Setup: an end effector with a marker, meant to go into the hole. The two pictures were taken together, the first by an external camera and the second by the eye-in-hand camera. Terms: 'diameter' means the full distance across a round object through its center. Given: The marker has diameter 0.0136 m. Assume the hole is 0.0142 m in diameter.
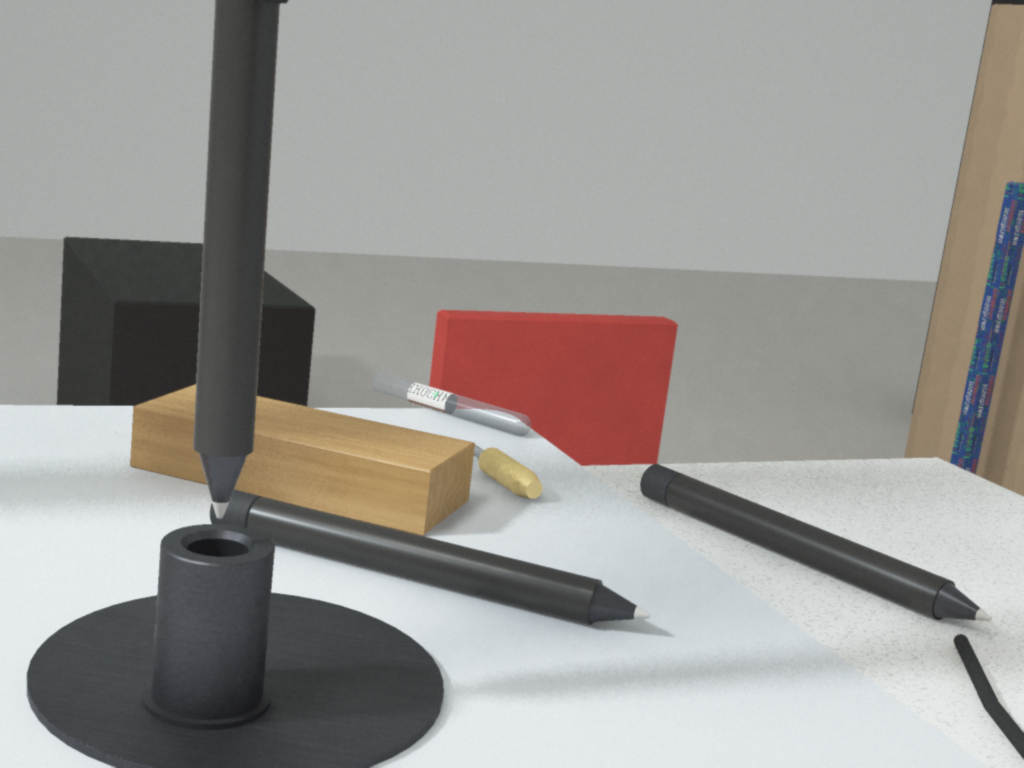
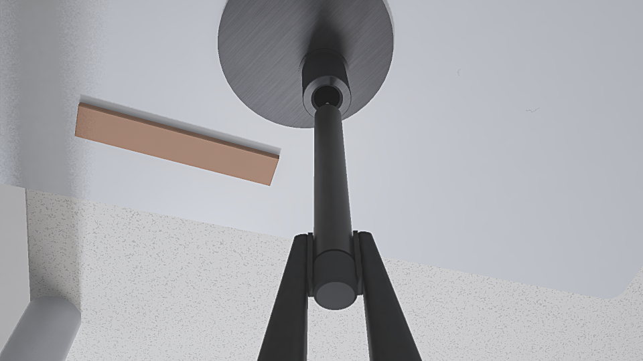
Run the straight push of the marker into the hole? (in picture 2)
Yes. It's lined up and straight, so guide it straight in.
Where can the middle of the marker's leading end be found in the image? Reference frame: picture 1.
[219, 517]
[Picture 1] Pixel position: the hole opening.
[218, 543]
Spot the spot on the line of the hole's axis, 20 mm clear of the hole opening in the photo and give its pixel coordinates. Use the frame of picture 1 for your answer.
[224, 461]
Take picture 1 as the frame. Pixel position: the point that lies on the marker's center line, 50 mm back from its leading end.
[231, 305]
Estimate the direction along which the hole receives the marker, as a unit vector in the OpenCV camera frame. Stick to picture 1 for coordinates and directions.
[-0.12, 0.96, 0.24]
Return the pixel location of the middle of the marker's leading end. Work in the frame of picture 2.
[327, 103]
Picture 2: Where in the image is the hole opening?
[327, 99]
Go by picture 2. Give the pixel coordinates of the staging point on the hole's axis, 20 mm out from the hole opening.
[329, 114]
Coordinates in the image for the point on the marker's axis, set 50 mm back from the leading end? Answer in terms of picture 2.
[329, 148]
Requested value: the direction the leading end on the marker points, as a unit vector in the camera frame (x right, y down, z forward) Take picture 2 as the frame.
[-0.01, -0.52, 0.85]
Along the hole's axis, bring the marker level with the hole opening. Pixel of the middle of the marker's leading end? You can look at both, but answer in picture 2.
[326, 99]
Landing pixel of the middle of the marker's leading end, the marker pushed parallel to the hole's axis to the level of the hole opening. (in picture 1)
[217, 542]
